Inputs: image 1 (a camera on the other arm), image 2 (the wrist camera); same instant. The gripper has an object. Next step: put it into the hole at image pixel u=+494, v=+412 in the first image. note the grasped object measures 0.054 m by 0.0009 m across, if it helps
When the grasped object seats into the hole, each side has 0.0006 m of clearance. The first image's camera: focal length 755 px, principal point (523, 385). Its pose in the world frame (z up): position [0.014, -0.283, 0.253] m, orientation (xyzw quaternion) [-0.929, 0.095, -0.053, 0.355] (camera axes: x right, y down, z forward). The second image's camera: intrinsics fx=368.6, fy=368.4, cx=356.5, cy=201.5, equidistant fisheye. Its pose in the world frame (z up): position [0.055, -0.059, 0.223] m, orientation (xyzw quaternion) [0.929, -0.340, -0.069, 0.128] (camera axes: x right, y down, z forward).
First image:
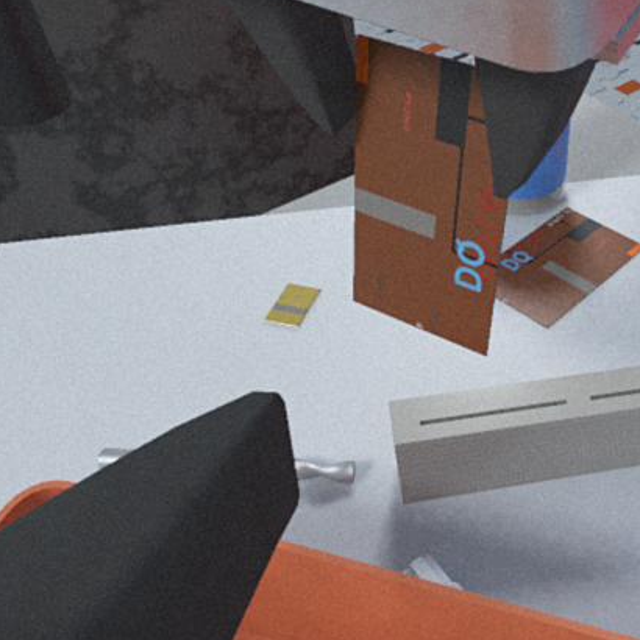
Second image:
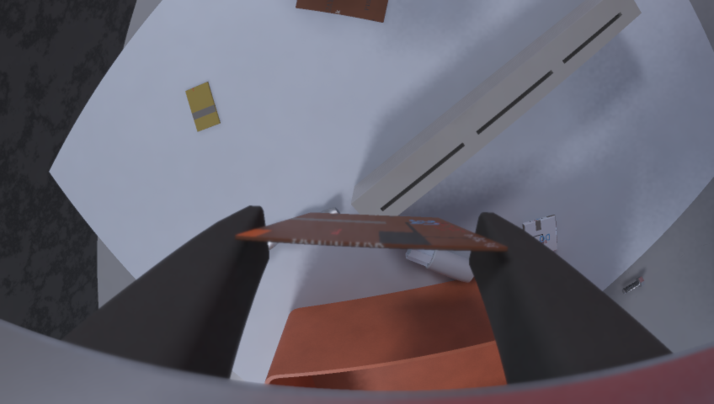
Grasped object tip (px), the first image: (417, 327)
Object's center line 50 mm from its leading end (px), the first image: (428, 183)
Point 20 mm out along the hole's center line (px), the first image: (495, 375)
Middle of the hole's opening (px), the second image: (422, 177)
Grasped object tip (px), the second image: (374, 216)
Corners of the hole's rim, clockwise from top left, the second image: (380, 208), (462, 142), (464, 145), (382, 211)
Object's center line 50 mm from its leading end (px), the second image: (373, 227)
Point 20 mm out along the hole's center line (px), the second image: (428, 186)
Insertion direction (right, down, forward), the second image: [0.04, -0.29, 0.96]
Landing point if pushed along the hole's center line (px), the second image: (374, 192)
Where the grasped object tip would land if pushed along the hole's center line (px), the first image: (425, 402)

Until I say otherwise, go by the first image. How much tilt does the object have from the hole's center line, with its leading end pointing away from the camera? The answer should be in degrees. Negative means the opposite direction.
-13

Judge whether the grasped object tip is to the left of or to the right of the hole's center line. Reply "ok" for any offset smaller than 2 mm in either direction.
Left

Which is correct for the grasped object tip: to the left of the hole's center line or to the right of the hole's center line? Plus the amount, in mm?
Left, 25.5 mm

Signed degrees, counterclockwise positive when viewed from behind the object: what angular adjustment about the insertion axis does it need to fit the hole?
+42

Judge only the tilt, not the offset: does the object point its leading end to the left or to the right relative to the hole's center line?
Left

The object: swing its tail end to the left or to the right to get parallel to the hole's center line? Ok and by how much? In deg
Left, 7°

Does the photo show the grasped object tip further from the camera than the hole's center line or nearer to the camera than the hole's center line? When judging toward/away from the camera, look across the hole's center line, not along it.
Further

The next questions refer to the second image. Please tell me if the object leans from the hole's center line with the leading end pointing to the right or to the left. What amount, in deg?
Right, 1°

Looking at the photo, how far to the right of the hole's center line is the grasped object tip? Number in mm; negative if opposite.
-24.9

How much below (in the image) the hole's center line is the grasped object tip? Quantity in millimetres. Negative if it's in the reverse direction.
+8.5
